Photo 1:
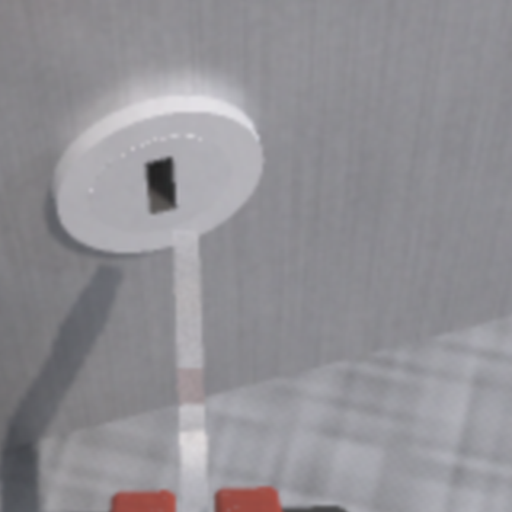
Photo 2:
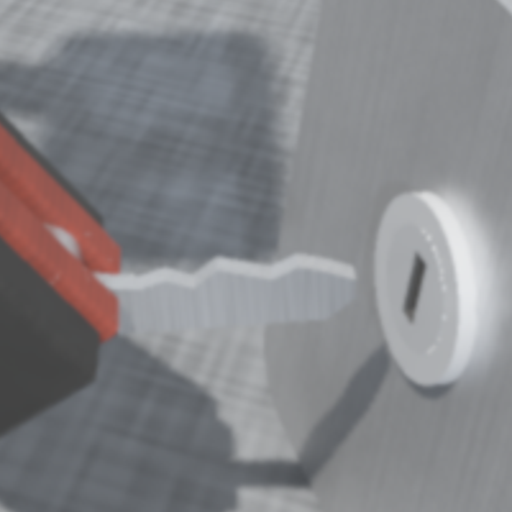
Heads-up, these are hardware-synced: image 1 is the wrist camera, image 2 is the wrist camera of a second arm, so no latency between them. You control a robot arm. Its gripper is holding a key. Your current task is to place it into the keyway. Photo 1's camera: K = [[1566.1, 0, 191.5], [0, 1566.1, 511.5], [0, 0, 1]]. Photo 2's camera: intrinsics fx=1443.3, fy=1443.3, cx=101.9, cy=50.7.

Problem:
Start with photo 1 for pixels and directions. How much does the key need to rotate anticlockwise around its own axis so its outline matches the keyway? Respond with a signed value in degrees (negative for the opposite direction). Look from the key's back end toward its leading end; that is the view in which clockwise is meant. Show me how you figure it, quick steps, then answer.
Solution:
Across its leading end, its midline runs from [173, 235] to [198, 234]
Matched to the keyway, that would run from [173, 235] to [198, 234]
So it's rolled about 0°
So: 0
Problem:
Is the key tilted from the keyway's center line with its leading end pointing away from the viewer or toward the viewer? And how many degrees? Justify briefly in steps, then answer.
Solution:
If it were straight, the key would be seen about 56° from end-on
It's seen about 66° from end-on
Its back end leans 66 - 56 = 10° away from the viewer, so its leading end points toward the viewer
So: 10° toward
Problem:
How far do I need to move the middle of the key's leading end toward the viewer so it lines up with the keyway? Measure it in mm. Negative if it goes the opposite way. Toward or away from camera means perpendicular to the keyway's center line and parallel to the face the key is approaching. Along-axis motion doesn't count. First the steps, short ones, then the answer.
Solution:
Photo 1: leading end at [185, 235], keyway at [161, 186]
Photo 2: leading end at [354, 281], keyway at [414, 288]
Let g be the gap along the axis, d the offset away from photo 1's camera, and s the offset to the right in photo 1
s ≈ 0.7 mm
In photo 1 it looks 4.8 mm out along the axis: 0.81 g + 0.59 d = 4.8
In photo 2 it looks -1.1 mm across the axis (down is positive): 0.86 d + 0.51 s = -1.1
Solving: g = 7.2 mm, d = -1.7 mm
So: -1.7
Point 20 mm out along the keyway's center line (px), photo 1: [221, 364]
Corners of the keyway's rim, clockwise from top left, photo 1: [144, 162], [173, 155], [177, 208], [149, 215]
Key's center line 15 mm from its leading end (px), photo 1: [191, 394]
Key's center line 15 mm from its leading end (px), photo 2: [208, 292]
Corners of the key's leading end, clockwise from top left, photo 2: [353, 266], [355, 279], [356, 297], [353, 283]
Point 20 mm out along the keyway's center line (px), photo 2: [232, 301]
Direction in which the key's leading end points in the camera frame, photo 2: [0.99, -0.09, -0.07]
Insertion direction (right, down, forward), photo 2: [0.97, -0.03, 0.23]
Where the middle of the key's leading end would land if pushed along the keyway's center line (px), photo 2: [419, 277]
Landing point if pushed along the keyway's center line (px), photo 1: [164, 172]
